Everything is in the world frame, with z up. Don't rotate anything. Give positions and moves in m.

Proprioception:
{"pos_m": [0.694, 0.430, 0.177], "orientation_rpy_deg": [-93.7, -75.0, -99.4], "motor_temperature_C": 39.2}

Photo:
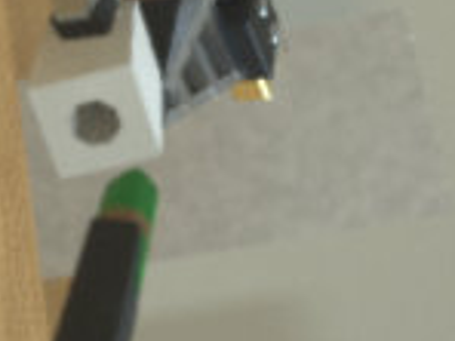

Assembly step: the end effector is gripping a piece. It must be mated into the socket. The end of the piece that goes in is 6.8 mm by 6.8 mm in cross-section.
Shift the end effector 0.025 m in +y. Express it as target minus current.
[0.000, 0.025, 0.000]
